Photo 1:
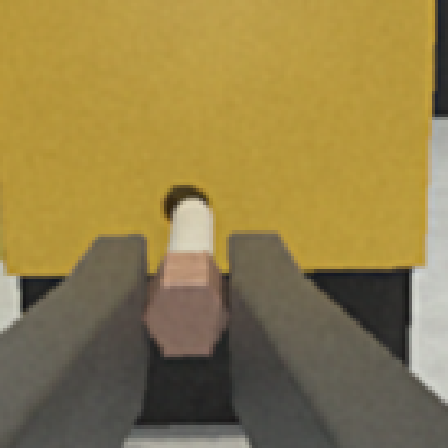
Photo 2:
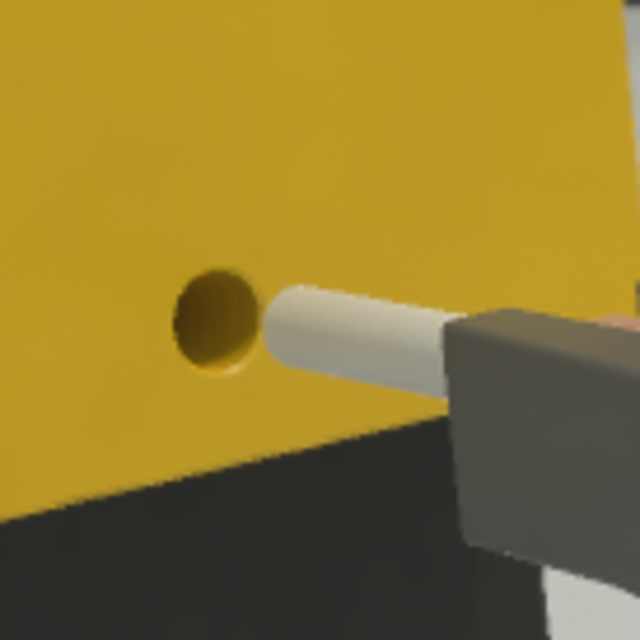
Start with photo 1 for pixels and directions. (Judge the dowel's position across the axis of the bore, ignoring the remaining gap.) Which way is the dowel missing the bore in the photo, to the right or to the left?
It's missing it to the right.
